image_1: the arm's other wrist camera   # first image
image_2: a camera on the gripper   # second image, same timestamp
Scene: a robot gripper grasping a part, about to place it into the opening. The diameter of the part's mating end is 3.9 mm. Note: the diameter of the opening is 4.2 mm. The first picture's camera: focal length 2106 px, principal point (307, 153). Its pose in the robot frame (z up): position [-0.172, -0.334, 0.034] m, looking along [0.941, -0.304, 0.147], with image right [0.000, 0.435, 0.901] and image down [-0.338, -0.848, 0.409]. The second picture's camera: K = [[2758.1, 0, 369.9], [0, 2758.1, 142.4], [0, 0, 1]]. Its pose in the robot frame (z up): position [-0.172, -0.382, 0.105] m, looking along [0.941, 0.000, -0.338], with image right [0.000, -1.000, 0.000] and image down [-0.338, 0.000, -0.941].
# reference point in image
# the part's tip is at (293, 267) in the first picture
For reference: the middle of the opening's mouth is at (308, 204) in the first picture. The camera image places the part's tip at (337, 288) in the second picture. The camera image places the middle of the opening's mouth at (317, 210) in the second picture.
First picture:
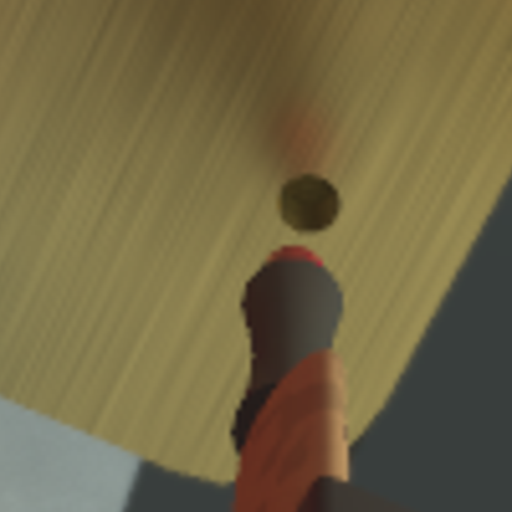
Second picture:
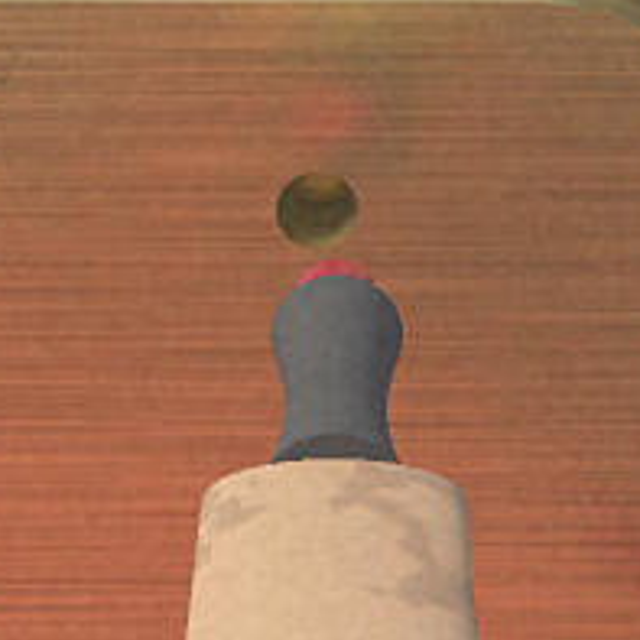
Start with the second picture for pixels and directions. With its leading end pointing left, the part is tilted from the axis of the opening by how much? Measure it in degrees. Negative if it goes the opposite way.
0.3

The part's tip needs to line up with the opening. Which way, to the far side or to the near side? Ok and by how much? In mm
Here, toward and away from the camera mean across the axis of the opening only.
Near side, 0.5 mm

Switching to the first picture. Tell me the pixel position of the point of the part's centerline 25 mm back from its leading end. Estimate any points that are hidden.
(288, 461)

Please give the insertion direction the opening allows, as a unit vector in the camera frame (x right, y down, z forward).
[0.00, -0.34, 0.94]

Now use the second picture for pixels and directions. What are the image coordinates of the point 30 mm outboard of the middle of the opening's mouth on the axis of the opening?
(303, 482)

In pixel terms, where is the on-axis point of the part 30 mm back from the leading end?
(332, 604)

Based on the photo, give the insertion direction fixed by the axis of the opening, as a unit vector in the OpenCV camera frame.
[0.00, -0.34, 0.94]

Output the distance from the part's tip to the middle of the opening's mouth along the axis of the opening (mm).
8.8 mm

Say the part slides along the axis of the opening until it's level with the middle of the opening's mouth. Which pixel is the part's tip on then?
(339, 220)

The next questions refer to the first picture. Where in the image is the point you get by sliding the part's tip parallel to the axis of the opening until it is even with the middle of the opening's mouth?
(294, 215)

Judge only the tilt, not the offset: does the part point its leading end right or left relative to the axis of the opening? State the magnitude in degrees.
Right, 0.2°
